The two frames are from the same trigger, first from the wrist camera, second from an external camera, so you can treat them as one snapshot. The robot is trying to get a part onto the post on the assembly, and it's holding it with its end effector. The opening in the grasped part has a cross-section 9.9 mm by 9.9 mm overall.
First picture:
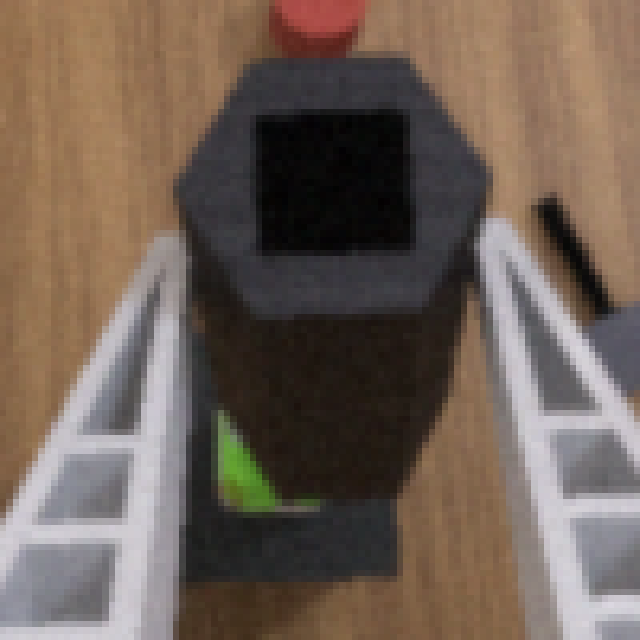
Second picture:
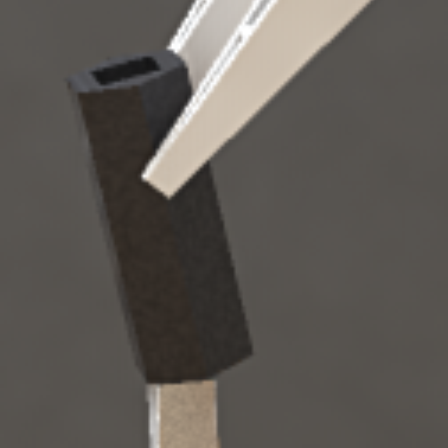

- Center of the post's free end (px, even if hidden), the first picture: (326, 378)
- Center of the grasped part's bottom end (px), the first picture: (334, 403)
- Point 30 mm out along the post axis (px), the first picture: (360, 331)
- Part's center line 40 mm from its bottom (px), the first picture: (333, 232)
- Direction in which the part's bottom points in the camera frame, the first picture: [-0.02, 0.43, 0.90]
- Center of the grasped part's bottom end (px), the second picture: (194, 361)
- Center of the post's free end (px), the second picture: (180, 375)
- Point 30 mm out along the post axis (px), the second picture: (171, 189)
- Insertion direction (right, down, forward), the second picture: [0.05, 0.98, 0.20]
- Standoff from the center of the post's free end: 0.0021 m
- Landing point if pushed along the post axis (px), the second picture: (195, 373)
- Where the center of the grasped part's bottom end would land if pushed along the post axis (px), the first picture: (332, 405)

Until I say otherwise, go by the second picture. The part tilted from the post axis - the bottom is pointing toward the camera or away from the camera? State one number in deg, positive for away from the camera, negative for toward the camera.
6

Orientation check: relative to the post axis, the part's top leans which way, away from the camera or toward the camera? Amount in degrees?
Toward, 6 degrees

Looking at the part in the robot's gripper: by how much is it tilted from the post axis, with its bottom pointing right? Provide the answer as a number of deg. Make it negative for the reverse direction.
10

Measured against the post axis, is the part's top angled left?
Yes

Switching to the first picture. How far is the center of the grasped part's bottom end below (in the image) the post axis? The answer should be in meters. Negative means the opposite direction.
0.0024

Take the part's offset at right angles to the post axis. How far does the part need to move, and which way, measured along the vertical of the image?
2.4 mm toward the top
